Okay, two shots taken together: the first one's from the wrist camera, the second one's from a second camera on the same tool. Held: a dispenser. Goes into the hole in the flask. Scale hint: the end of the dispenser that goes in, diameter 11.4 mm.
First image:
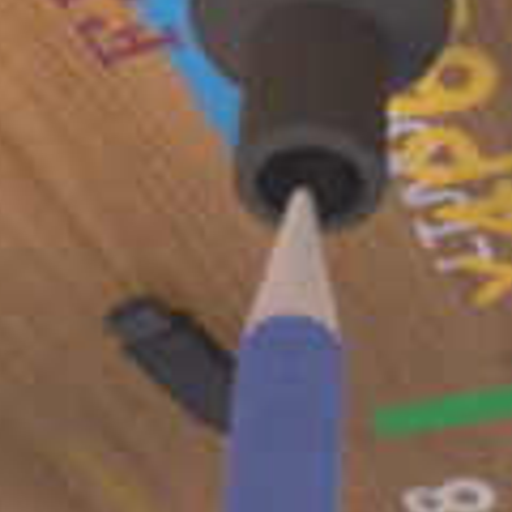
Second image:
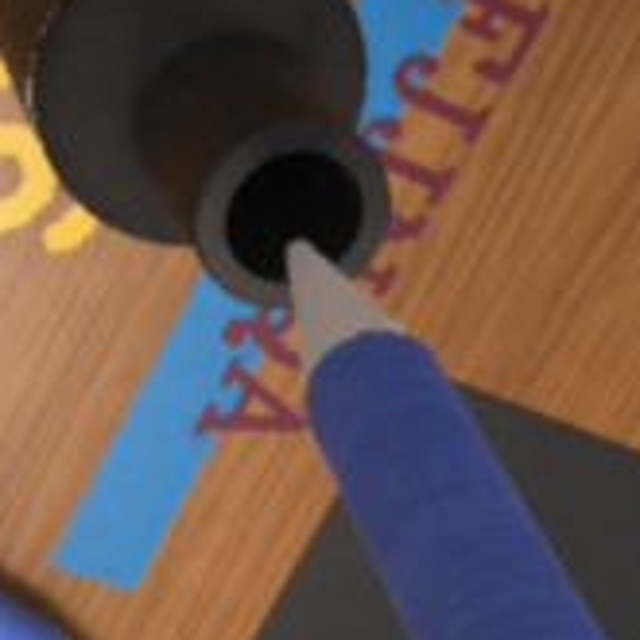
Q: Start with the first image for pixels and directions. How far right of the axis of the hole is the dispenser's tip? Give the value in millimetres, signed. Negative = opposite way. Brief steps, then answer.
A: Tip at [301, 197], hole at [309, 185]
Gap along the axis ≈ 3.9 mm
Pushed straight in, it lands at [303, 175]
Its miss has a component of 7.1 px left
Scale that way ≈ 7.82 px/mm
Offset = 7.1 / 7.82 = 0.9 mm
So: -0.9
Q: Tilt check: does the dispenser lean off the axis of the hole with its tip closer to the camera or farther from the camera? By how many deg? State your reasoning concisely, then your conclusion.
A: Tip at [301, 197]
30 mm back along its center line: [289, 373]
If it were straight, that would be at [289, 383]
The difference has a component of 9.3 px closer to the camera
At about 5.28 px/mm, that's 9.3 / 5.28 = 1.8 mm
Its rear end leans asin(1.8 / 30) = 3° that way, so its tip points farther from the camera
So: Farther, 3 degrees
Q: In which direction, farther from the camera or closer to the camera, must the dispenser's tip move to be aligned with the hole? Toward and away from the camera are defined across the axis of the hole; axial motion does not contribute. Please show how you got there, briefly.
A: The first image: tip at [301, 197], hole at [309, 185]
The second image: tip at [298, 251], hole at [294, 218]
Let g be the gap along the axis, d the offset away from the first image's camera, and s the offset to the right in the first image
s ≈ -0.9 mm
In the first image it looks 1.6 mm out along the axis: 0.71 g + 0.71 d = 1.6
In the second image it looks -1.6 mm across the axis (right is positive): 1.0 d - 0.07 s = -1.6
Solving: g = 3.9 mm, d = -1.7 mm
So: Farther
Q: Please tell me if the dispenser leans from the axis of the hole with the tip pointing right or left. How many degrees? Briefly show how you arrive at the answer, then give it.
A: Tip at [301, 197]
30 mm back along its center line: [289, 373]
If it were straight, that would be at [289, 383]
The difference has a component of 0.3 px right
At about 8.85 px/mm, that's 0.3 / 8.85 = 0.0 mm
Its rear end leans asin(0.0 / 30) = 0° that way
So: 0 degrees
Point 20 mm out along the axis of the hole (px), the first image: [302, 300]
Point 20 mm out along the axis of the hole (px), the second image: [357, 307]
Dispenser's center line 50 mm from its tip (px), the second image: [456, 547]
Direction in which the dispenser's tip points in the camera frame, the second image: [-0.36, -0.52, 0.77]
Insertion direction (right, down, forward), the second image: [-0.40, -0.49, 0.77]
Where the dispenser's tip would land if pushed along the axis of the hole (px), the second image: [286, 234]
